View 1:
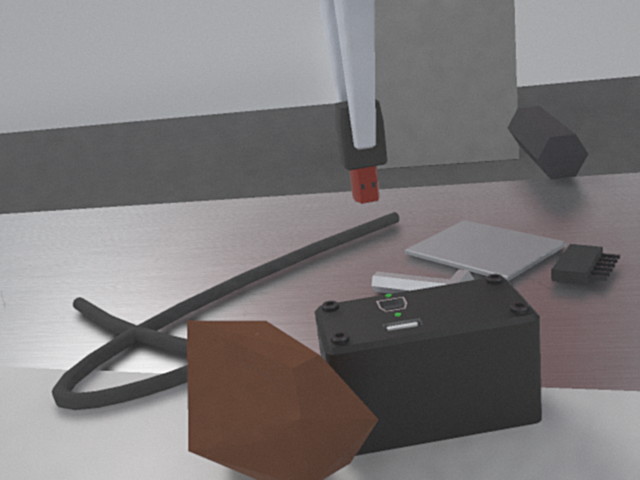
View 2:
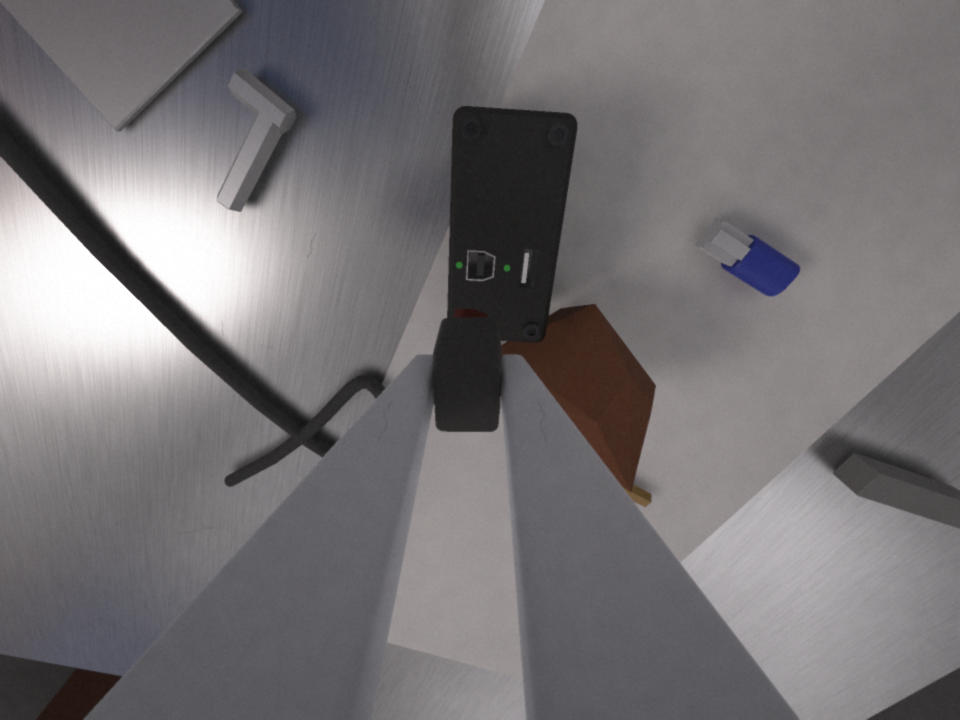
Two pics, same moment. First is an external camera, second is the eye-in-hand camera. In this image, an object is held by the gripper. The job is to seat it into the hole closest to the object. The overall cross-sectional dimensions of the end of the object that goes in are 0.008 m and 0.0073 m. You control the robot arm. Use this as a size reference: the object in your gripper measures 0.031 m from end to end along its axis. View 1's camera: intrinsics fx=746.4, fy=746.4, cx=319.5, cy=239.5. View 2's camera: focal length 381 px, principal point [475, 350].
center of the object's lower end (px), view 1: [367, 199]
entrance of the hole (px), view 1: [392, 304]
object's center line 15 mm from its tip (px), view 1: [362, 154]
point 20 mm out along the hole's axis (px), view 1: [387, 249]
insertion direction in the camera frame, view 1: [0.12, 0.93, 0.36]
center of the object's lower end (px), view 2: [471, 325]
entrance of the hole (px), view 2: [480, 266]
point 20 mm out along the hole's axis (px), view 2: [480, 284]
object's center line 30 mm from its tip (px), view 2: [466, 396]
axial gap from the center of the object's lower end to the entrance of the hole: 38 mm
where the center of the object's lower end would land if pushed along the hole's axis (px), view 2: [474, 280]
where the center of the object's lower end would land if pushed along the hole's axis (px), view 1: [378, 304]
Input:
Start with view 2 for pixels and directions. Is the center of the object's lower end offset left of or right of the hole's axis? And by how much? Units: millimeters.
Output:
left, 2 mm
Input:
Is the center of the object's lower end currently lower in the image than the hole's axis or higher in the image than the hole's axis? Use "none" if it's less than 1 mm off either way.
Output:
lower
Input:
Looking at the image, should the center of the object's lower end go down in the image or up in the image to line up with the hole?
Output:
up
